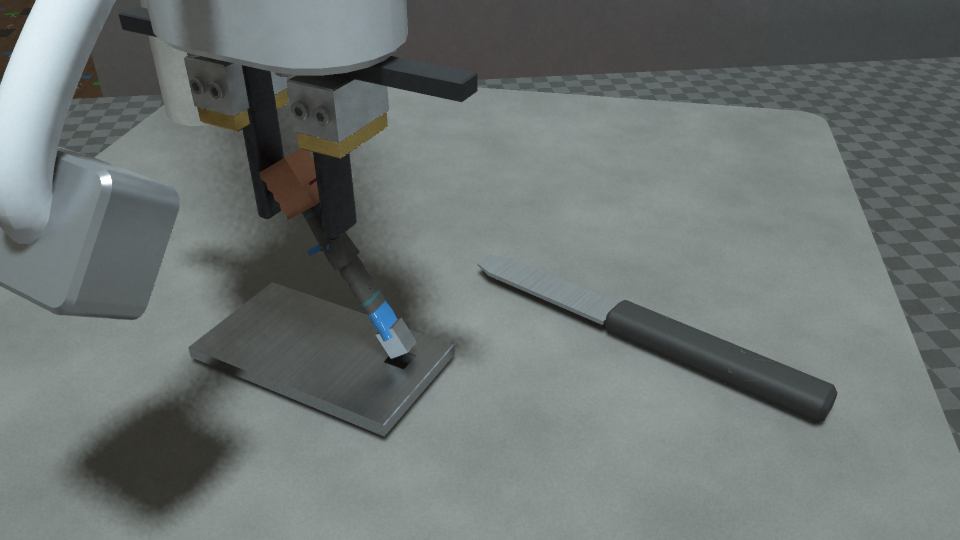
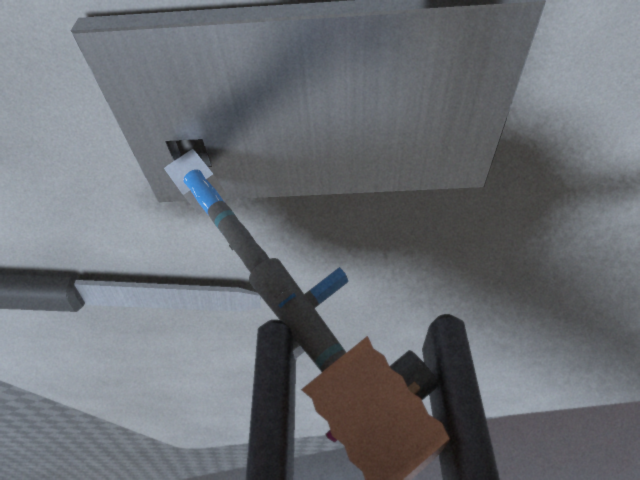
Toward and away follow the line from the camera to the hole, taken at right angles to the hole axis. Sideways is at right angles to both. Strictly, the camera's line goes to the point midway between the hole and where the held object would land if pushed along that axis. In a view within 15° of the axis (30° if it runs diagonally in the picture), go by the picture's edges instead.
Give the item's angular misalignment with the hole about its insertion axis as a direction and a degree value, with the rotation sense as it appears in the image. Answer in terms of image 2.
anticlockwise 11 deg

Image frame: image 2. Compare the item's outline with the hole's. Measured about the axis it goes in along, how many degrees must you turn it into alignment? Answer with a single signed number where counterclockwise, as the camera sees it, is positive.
-11 degrees

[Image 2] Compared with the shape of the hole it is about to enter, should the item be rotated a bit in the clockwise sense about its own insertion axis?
Yes

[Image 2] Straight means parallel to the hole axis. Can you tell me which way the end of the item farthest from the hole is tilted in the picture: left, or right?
Right

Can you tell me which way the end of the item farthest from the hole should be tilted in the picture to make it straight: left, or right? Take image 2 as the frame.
Left

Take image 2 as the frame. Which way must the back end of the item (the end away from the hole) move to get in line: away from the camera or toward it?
Away from the camera

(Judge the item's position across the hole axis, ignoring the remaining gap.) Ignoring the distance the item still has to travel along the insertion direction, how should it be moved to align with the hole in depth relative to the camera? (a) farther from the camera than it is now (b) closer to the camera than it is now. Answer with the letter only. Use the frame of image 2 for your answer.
b

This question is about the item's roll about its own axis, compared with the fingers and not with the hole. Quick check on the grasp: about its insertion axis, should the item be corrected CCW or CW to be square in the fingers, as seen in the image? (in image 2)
CW

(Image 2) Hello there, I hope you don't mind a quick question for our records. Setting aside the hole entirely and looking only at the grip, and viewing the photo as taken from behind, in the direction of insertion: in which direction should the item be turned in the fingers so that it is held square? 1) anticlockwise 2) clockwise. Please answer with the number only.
2

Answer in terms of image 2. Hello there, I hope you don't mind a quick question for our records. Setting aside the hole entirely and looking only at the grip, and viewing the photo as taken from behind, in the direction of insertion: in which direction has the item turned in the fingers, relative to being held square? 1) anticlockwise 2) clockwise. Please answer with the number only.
1
